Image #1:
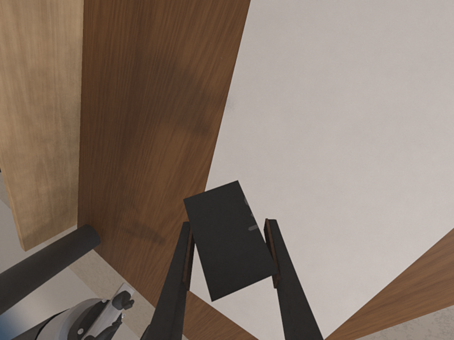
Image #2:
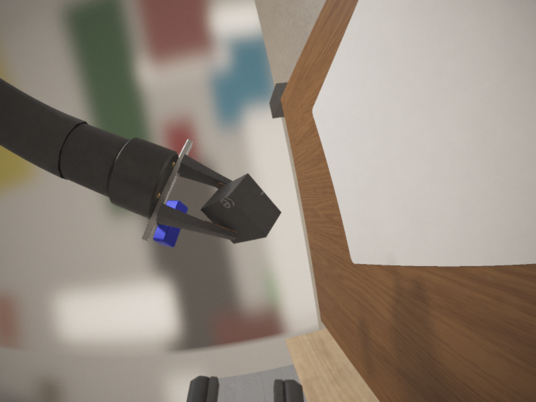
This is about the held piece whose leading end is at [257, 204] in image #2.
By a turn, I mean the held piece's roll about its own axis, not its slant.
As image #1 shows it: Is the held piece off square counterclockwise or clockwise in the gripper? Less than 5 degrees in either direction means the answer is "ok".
Counterclockwise

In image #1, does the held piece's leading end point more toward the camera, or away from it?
Away
